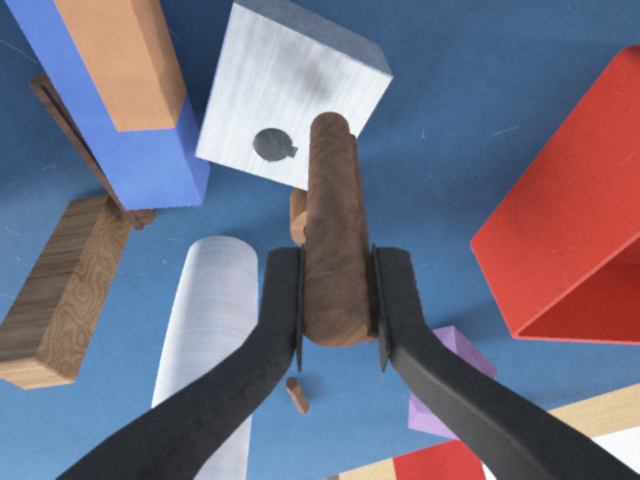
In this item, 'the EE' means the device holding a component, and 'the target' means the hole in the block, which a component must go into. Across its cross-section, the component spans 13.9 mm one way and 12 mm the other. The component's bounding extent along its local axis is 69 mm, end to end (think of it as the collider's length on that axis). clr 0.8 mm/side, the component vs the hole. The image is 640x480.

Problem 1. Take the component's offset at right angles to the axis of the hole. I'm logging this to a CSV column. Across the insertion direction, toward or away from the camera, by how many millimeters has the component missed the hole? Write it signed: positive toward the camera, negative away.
13
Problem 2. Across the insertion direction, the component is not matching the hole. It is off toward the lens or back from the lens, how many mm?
Toward the lens, 13 mm.
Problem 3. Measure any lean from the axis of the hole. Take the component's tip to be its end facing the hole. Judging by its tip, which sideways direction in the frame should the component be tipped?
Left
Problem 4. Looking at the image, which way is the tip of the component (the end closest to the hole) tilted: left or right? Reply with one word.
right
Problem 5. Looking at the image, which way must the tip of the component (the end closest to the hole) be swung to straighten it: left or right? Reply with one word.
left
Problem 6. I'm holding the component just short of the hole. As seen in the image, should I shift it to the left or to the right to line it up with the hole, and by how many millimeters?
To the left, 19 mm
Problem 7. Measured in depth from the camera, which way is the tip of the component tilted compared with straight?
Away from the camera
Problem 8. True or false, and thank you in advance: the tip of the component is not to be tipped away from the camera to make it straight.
True
